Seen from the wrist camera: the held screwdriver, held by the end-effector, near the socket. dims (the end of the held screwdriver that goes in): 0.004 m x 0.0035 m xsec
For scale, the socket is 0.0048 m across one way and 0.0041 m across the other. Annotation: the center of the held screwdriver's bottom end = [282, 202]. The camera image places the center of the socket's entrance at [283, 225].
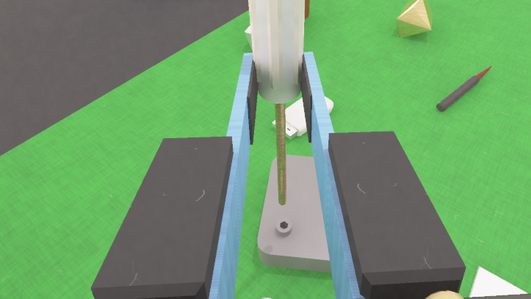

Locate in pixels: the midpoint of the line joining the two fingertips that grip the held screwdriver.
[279, 72]

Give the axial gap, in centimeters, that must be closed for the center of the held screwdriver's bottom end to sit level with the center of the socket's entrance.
2.8 cm

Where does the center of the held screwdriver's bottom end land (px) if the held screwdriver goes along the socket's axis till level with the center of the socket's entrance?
[283, 230]

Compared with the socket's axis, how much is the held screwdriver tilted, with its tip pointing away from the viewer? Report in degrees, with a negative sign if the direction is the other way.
0

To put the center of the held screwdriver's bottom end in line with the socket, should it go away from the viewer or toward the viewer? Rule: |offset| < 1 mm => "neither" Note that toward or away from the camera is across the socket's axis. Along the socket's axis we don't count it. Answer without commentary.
Away

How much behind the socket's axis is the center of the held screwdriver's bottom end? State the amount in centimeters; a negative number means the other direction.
-0.3

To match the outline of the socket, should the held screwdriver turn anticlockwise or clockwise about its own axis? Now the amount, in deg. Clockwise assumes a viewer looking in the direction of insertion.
Can't tell exactly from this view: probably between 22° clockwise and 13° anticlockwise. A closer look or another angle would help.
